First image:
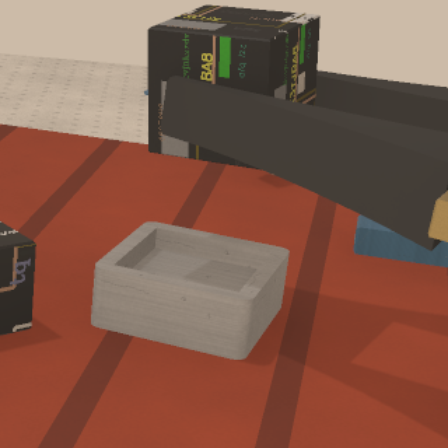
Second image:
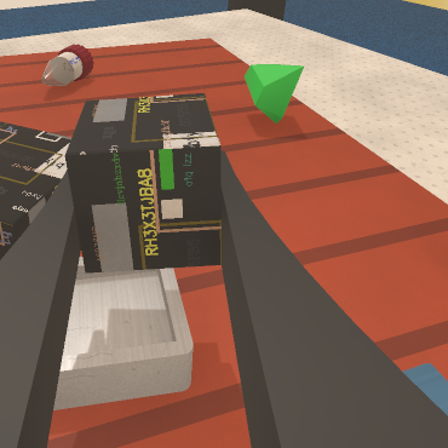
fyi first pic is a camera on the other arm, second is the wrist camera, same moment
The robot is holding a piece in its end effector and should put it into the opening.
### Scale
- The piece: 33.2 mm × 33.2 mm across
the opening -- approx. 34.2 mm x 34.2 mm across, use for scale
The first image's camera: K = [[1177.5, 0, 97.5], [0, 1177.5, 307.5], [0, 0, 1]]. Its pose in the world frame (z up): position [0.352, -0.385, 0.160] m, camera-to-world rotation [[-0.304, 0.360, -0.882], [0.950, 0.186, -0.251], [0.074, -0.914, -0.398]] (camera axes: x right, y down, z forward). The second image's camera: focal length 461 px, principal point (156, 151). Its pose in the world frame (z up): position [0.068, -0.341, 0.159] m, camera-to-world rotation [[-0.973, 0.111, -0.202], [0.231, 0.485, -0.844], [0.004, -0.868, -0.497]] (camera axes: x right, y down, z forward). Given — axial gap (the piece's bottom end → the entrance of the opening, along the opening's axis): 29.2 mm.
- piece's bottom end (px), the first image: (231, 144)
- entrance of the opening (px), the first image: (195, 257)
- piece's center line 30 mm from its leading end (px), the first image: (235, 32)
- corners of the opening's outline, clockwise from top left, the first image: (113, 264), (156, 227), (272, 251), (238, 291)
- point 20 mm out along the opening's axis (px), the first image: (203, 187)
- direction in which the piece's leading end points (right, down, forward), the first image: [0.02, 0.90, 0.43]
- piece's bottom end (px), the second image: (153, 229)
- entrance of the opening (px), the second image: (111, 301)
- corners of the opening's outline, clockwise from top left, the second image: (56, 268), (157, 257), (176, 341), (53, 357)
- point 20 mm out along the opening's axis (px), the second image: (108, 252)
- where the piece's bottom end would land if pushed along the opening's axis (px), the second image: (153, 304)
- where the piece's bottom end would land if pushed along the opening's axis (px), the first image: (219, 245)
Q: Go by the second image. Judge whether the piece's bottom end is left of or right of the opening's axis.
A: right
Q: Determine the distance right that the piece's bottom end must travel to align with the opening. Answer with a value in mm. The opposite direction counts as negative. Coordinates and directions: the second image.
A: -12.8
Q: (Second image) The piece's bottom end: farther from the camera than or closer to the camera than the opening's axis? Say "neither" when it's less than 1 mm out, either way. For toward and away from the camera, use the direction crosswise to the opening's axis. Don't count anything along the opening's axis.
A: closer
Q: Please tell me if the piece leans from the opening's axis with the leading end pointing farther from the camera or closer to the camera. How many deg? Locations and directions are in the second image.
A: closer, 4°
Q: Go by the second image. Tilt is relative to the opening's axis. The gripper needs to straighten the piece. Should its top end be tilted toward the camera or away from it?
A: toward
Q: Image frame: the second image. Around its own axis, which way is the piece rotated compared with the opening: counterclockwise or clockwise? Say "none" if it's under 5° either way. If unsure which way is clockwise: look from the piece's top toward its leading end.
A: clockwise
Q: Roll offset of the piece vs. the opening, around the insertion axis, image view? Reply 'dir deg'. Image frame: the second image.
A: cw 8
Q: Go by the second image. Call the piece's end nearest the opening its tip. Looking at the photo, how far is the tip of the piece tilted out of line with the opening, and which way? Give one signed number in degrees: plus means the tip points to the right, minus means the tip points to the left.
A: 4°
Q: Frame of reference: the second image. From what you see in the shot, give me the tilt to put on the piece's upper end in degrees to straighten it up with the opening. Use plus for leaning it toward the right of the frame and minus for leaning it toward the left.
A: 4°
